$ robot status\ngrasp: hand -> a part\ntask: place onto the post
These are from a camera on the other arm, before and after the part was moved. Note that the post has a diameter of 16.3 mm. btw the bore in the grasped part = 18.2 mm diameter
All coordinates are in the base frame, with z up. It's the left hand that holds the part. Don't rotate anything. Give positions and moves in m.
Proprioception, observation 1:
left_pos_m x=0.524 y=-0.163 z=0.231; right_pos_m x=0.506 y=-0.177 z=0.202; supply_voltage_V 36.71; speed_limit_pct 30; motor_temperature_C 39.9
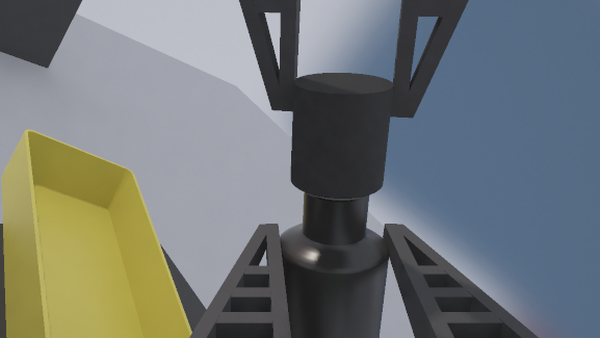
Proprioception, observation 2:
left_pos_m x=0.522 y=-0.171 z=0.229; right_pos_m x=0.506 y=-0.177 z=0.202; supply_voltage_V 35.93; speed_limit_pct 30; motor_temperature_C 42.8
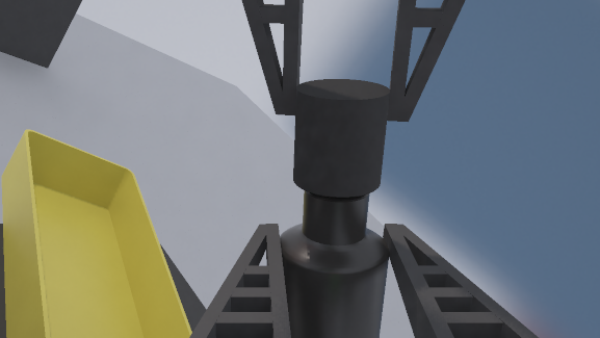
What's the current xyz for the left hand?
x=0.522 y=-0.171 z=0.229
